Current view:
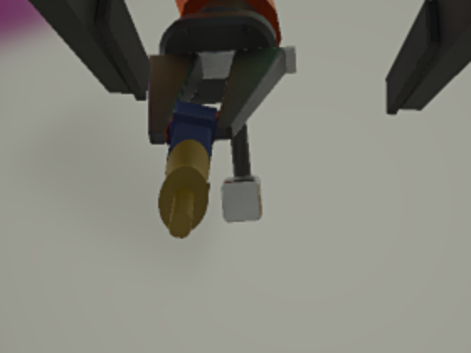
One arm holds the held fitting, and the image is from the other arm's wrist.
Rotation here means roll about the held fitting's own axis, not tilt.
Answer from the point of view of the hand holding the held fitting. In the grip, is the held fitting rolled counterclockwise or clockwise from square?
Counterclockwise

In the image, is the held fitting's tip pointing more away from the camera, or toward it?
Toward

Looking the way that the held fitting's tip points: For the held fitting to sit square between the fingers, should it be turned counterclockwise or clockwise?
Clockwise

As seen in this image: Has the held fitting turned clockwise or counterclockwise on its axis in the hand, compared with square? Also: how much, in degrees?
16° clockwise

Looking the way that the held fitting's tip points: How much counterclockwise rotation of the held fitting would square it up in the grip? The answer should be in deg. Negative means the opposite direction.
-16
